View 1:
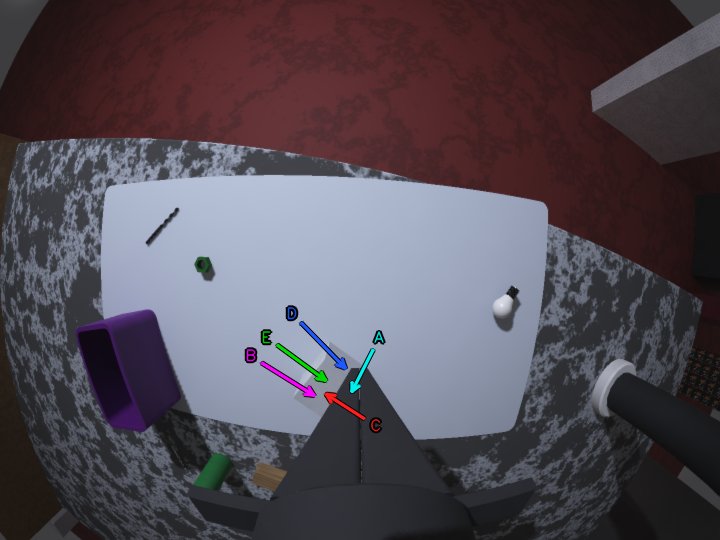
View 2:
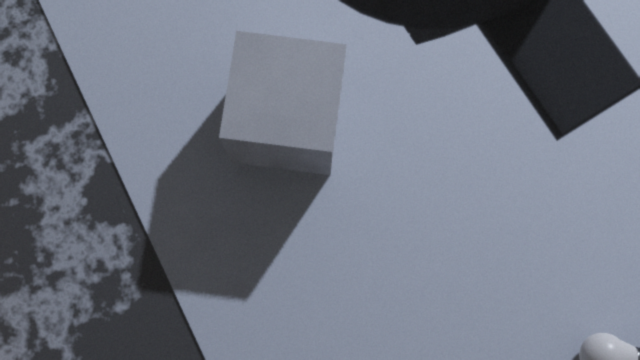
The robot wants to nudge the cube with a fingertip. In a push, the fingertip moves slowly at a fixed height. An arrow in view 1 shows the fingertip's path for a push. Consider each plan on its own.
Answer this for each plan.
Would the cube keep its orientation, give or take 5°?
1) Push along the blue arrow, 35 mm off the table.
No.
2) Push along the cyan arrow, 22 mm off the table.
No.
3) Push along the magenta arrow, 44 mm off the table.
No.
